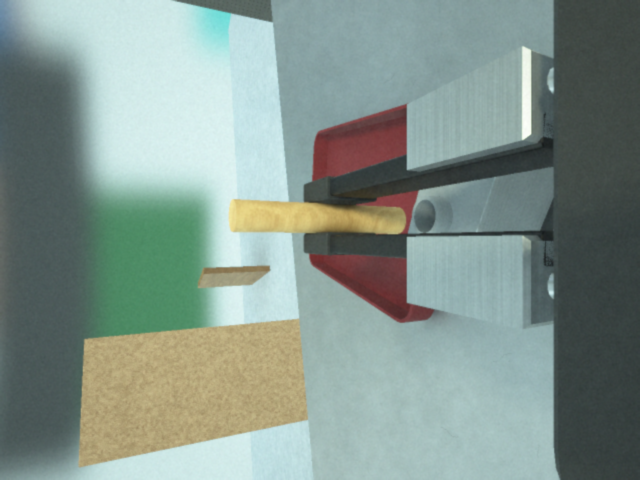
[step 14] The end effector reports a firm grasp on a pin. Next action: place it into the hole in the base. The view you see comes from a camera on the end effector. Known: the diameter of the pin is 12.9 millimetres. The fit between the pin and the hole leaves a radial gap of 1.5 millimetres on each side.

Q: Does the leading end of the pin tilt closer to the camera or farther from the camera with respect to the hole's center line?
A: Farther
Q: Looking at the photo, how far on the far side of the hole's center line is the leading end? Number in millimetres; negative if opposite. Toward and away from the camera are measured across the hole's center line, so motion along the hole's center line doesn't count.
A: 8.9
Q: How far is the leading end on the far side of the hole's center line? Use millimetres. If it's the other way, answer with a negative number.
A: 8.9
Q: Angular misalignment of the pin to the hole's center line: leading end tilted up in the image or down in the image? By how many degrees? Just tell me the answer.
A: 1° down
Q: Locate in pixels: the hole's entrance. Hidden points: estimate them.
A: [424, 216]
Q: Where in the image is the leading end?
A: [397, 220]
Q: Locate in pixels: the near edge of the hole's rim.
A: [435, 216]
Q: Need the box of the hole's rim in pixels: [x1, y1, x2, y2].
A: [414, 199, 435, 232]
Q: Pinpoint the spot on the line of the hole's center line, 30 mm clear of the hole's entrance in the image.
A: [368, 215]
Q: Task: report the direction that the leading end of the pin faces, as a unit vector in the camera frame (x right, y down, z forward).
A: [0.89, 0.00, 0.45]
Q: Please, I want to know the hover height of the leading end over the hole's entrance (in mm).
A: 9.1
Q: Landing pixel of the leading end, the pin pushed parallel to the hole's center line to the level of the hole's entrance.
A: [412, 220]
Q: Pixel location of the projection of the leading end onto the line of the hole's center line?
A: [408, 215]
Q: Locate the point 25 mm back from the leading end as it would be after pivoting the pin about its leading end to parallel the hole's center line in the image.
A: [351, 220]
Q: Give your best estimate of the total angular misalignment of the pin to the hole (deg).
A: 5
